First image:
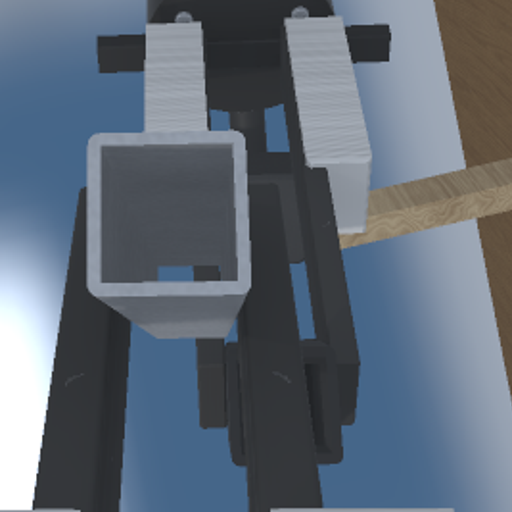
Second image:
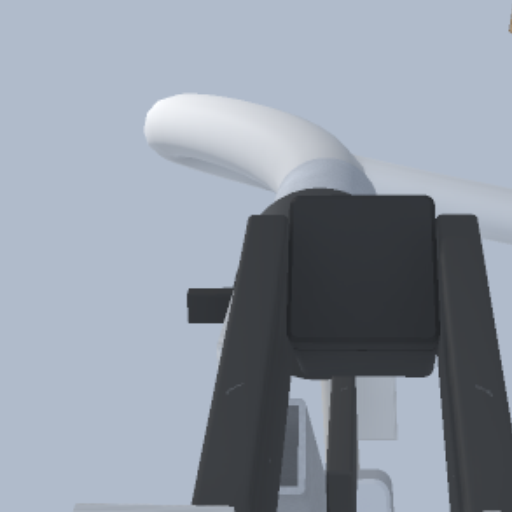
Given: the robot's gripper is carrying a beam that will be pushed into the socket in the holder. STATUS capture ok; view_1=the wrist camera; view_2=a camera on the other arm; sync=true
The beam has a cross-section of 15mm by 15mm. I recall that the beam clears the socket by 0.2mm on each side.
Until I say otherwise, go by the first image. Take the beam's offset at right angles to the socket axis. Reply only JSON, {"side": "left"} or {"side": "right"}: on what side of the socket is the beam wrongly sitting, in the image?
{"side": "left"}
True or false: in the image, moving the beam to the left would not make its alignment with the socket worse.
False
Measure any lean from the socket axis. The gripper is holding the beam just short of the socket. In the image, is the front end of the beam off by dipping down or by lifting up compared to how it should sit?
down
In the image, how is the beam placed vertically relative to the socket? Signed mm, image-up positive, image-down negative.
+20.5 mm
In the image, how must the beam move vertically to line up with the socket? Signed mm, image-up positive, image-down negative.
-20.5 mm
